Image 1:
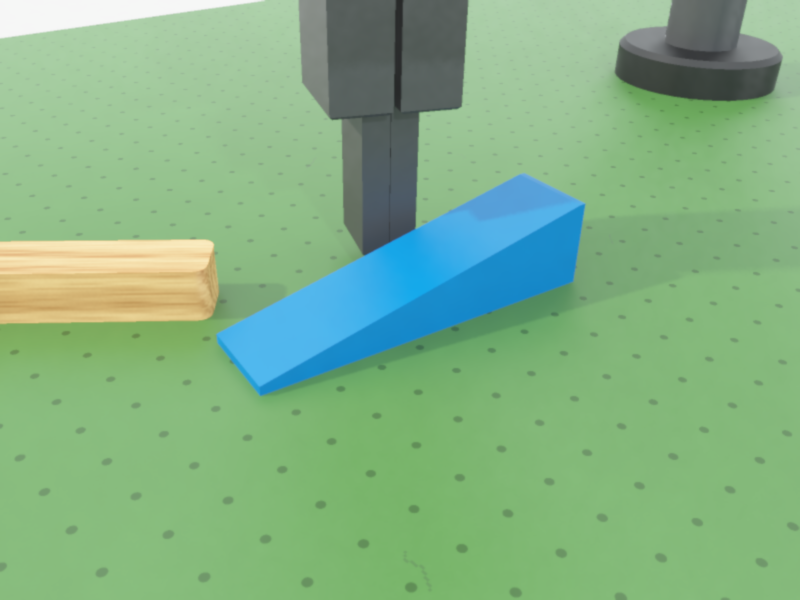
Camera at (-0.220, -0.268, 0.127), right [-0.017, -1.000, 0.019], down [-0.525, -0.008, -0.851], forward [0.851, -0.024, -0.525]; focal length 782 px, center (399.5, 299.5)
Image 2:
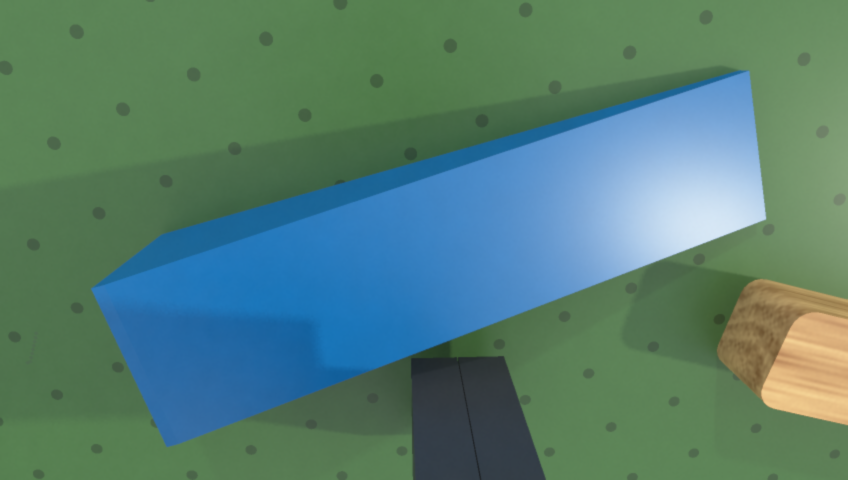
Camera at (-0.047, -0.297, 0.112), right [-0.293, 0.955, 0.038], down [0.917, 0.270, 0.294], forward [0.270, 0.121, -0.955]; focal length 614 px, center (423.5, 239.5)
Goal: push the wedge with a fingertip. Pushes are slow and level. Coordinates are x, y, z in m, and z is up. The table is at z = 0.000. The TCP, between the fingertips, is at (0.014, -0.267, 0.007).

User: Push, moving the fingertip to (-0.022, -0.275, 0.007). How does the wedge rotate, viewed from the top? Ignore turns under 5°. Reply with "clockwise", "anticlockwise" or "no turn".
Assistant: anticlockwise

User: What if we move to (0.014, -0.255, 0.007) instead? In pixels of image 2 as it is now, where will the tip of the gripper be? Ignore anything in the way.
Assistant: (512, 423)
